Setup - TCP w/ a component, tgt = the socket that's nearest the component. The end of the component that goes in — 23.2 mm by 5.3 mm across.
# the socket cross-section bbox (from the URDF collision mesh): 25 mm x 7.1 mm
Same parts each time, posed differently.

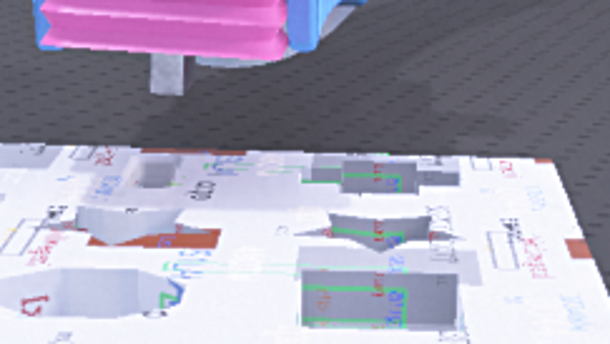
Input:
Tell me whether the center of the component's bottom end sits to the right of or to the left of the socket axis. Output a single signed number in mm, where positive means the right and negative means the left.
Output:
3.8
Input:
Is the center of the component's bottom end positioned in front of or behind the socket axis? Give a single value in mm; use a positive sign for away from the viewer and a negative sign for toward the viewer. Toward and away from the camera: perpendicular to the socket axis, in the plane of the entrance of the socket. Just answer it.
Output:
-4.3
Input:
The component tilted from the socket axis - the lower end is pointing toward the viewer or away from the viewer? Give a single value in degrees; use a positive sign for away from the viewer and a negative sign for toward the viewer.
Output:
-4

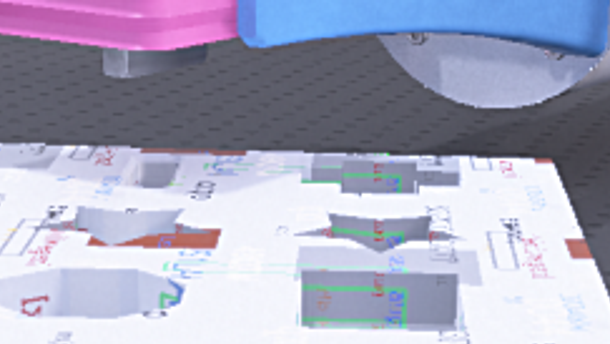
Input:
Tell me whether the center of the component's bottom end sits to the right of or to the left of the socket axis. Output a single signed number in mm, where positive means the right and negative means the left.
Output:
1.2
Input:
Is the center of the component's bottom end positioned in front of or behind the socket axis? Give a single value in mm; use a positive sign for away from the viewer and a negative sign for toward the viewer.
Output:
10.8
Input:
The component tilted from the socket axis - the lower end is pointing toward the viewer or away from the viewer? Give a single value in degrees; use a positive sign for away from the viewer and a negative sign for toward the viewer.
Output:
0
